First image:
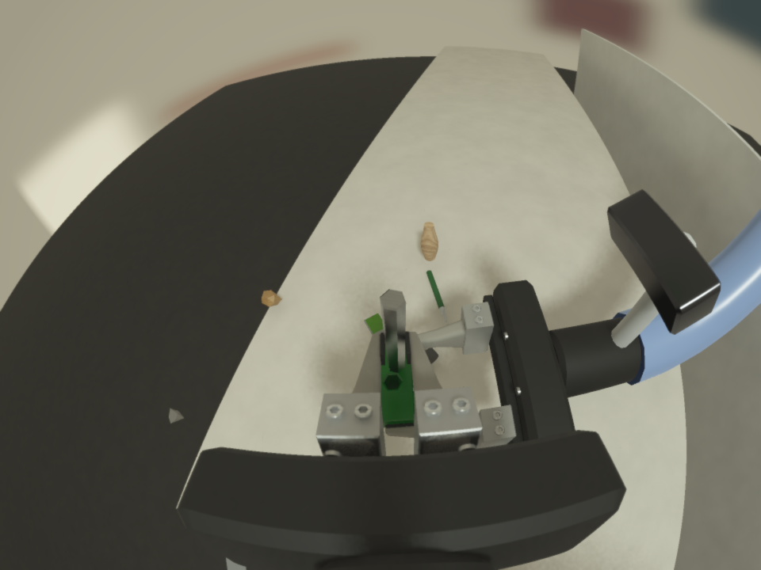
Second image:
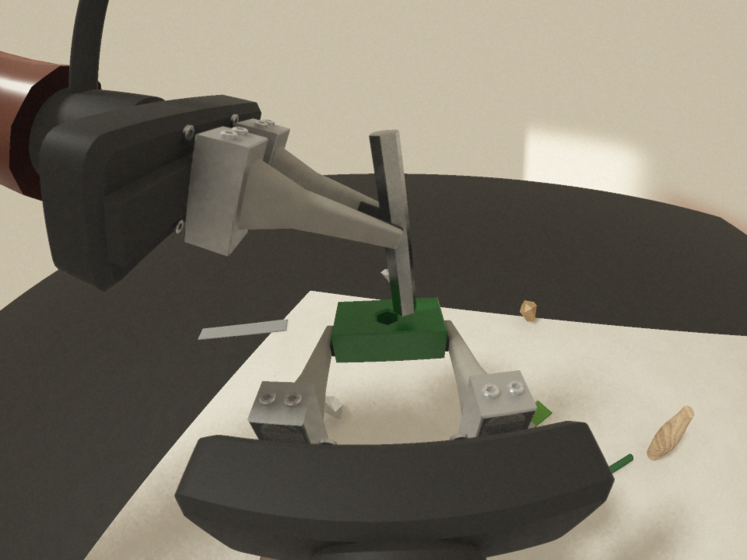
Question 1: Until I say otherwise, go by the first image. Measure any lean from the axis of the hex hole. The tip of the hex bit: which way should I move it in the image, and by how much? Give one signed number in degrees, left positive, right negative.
-3°
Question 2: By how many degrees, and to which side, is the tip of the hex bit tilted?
3° to the left
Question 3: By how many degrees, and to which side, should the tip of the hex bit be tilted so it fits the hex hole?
3° to the right
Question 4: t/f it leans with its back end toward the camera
true
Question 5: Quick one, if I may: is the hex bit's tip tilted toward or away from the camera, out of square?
Away
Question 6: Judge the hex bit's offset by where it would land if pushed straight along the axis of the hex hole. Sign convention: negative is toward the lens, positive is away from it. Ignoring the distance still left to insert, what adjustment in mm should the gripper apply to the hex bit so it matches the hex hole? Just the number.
-7.0
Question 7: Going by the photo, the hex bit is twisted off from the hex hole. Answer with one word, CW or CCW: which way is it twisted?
CW
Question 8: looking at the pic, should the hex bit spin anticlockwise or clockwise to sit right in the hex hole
anticlockwise
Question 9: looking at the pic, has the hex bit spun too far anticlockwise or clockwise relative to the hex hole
clockwise
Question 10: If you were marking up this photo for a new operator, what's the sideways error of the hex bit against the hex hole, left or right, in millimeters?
Right, 4.2 mm
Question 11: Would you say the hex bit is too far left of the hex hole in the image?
No
